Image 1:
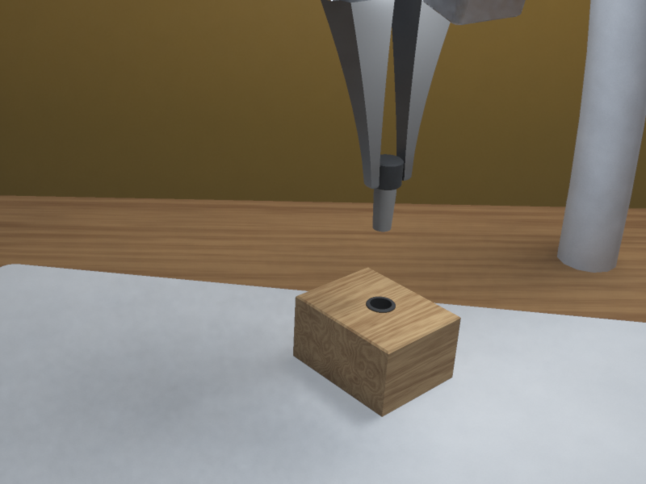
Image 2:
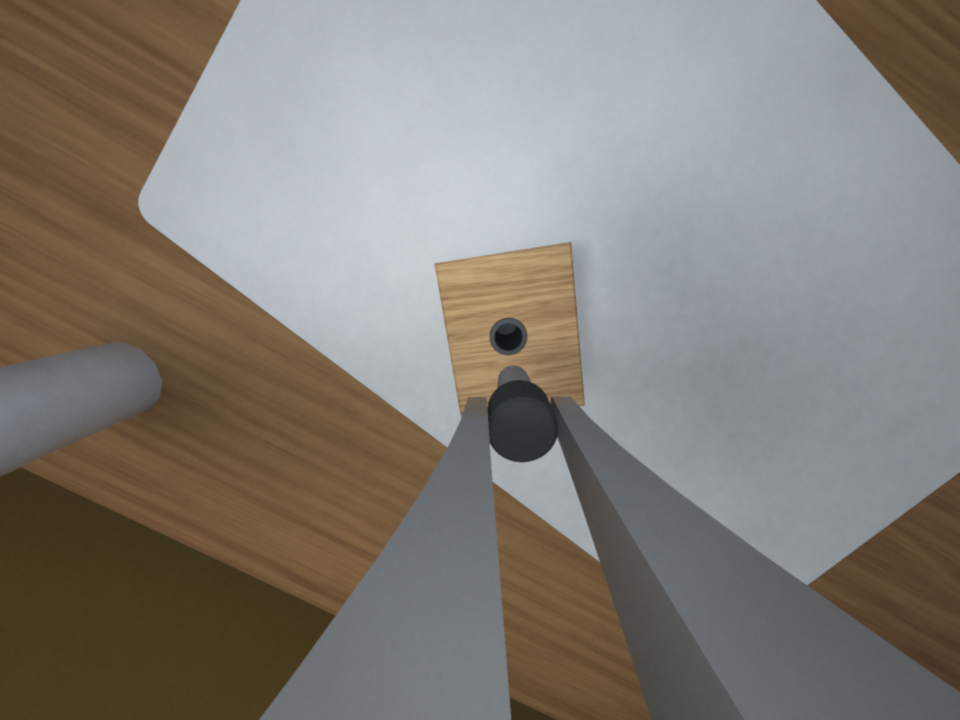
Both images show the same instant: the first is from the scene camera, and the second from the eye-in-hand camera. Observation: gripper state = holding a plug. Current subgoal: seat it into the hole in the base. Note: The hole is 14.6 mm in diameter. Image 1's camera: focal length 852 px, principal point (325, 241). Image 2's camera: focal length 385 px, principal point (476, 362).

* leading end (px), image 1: (381, 227)
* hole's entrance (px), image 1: (380, 303)
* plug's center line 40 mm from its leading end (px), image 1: (387, 169)
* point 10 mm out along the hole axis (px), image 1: (382, 290)
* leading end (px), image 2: (513, 380)
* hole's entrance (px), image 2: (508, 337)
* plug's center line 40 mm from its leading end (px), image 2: (520, 422)
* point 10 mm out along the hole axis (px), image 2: (509, 341)
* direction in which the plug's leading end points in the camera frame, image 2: [0.04, -0.26, 0.97]
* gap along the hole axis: 52.8 mm
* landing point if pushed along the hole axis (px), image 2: (507, 349)
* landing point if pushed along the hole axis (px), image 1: (375, 299)

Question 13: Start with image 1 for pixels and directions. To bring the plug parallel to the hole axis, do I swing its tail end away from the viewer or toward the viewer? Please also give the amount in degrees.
0 degrees

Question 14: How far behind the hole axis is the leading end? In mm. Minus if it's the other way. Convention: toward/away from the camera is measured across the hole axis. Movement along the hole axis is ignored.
5.3

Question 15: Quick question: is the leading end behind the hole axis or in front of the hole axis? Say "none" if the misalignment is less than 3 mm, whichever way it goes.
behind

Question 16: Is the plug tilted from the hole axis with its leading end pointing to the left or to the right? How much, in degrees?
0 degrees
